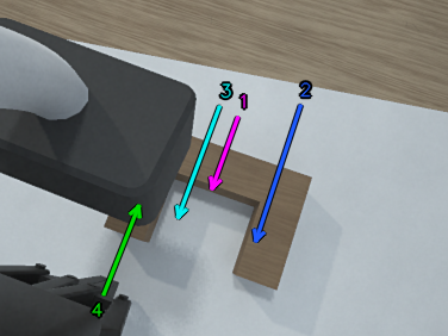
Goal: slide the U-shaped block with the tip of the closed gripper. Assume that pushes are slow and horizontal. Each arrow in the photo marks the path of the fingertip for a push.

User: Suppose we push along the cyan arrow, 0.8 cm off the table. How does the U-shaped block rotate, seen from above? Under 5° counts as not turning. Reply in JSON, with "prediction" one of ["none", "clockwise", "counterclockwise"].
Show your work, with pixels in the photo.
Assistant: The push goes from (219, 106) to (178, 216).
In the photo, it goes mostly down.
The center of mass is at (212, 195).
The push's line passes left of the center of mass.
Pushing down, left of the center of mass, turns it counterclockwise.
Answer: {"prediction": "counterclockwise"}
